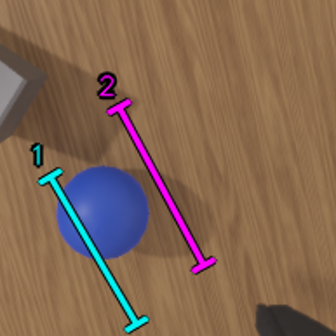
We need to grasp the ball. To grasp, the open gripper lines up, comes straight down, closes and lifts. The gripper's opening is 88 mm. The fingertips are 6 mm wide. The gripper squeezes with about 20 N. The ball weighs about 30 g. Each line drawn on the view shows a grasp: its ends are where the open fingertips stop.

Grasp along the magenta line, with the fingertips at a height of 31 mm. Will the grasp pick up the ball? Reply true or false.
false
